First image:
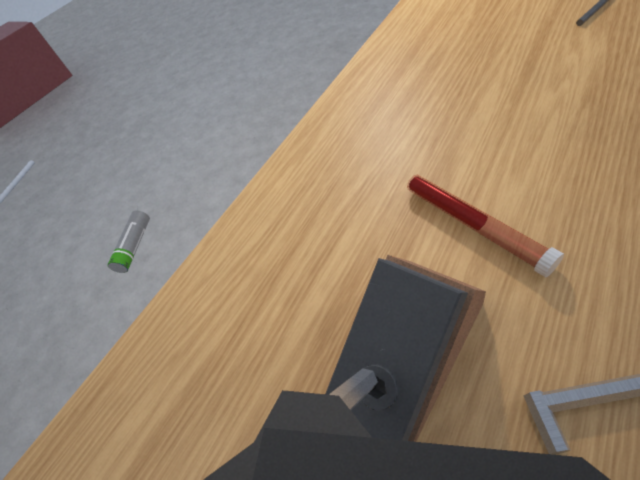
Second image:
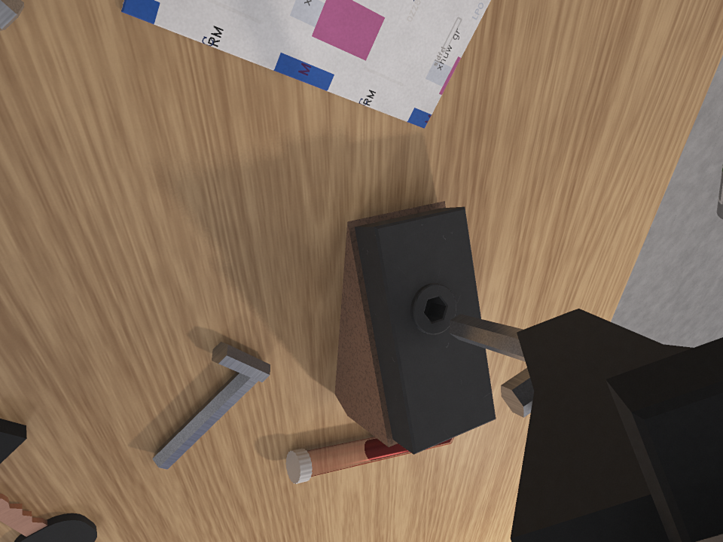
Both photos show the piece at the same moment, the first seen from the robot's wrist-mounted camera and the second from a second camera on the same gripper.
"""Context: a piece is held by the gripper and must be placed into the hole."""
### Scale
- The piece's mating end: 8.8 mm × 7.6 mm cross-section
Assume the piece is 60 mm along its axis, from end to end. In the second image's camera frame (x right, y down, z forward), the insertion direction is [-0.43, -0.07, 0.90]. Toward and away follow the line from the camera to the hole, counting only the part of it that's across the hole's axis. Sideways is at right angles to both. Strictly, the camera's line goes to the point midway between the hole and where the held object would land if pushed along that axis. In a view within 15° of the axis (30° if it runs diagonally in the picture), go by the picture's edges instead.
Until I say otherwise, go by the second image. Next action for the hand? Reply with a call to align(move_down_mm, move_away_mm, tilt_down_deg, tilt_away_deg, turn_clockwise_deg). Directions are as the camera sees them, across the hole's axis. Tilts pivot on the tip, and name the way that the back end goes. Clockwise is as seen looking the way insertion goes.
align(-3.8, -3.9, 0, 6, 15)
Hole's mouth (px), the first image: (375, 387)
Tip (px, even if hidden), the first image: (367, 378)
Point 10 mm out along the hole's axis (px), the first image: (366, 392)
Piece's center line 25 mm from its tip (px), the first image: (344, 398)
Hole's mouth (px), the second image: (435, 309)
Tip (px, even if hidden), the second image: (458, 326)
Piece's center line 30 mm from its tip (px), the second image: (510, 341)
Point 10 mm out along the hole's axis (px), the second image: (452, 313)
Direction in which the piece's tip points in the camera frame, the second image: [-0.33, -0.05, 0.94]
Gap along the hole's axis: 10 mm
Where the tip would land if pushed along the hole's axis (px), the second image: (442, 322)
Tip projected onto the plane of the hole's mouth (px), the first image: (376, 374)
